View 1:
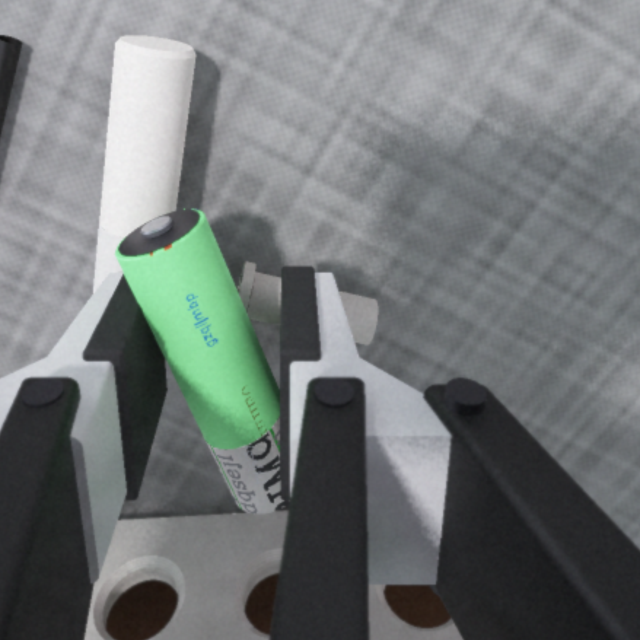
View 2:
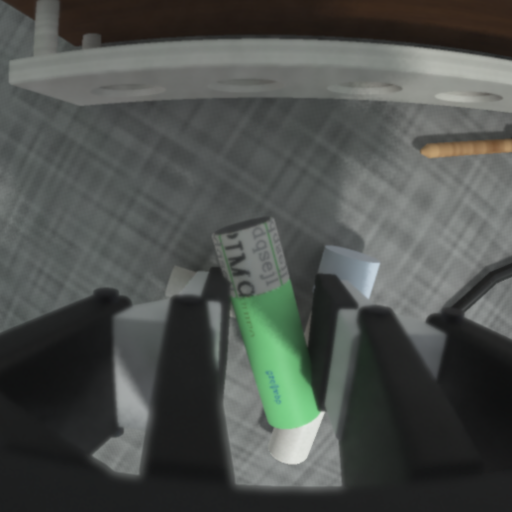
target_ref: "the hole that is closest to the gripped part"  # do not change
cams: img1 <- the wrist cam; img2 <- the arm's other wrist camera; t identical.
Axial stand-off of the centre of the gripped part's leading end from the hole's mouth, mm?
31.5 mm
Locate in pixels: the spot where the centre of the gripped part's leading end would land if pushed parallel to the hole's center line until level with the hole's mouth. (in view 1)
(285, 608)
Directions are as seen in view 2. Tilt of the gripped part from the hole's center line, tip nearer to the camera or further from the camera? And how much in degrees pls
0°
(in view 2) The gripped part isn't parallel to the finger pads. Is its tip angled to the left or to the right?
Left
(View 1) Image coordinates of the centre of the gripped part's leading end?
(272, 478)
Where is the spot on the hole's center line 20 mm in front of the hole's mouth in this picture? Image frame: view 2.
(247, 172)
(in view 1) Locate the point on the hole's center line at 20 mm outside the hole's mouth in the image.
(271, 512)
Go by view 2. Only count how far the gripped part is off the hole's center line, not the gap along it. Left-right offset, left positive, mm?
1.2 mm
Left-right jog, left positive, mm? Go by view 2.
-1.2 mm
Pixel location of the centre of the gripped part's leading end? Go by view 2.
(242, 225)
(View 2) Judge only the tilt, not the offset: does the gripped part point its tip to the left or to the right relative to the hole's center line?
Left
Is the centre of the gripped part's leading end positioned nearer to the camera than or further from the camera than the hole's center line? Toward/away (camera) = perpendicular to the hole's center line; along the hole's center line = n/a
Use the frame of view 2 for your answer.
Nearer
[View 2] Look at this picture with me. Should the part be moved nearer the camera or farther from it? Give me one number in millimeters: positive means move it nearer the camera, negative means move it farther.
-3.4 mm
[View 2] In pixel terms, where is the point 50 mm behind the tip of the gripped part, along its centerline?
(294, 413)
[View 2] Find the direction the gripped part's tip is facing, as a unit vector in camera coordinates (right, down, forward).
[-0.27, -0.95, -0.17]
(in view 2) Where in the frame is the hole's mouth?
(246, 86)
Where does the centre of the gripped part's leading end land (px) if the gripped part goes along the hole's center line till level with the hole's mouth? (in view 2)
(240, 83)
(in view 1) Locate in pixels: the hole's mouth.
(279, 590)
